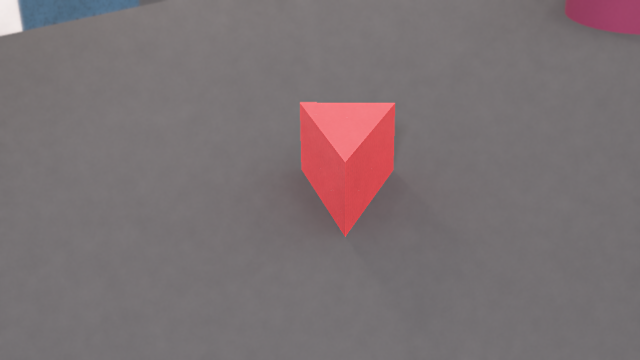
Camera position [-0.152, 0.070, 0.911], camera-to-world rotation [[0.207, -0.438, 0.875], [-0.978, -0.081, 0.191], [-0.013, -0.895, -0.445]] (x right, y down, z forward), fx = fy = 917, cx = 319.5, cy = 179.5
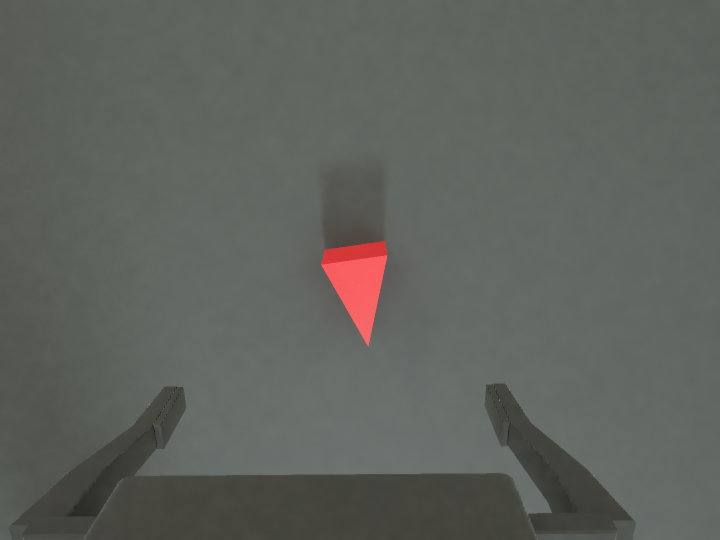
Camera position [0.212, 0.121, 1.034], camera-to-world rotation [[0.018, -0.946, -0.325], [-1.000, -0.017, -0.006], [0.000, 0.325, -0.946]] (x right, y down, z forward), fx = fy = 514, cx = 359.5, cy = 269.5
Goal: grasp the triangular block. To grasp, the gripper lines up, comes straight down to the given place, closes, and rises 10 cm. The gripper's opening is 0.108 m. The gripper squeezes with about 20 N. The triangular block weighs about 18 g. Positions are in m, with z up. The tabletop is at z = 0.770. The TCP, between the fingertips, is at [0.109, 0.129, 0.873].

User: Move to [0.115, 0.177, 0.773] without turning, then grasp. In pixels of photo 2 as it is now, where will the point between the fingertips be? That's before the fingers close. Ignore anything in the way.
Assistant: [254, 280]

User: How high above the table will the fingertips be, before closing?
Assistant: 0.003 m

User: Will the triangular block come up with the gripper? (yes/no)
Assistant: no

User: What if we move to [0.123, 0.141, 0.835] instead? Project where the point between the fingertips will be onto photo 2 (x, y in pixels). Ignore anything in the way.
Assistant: [310, 315]

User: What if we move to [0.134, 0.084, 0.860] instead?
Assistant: [458, 319]

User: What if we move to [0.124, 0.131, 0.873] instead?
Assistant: [327, 359]

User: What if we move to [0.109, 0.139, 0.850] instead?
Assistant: [312, 363]

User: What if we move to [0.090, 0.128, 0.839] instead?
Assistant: [339, 390]

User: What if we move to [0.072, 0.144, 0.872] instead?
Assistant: [296, 475]

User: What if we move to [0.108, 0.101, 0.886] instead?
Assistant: [416, 422]
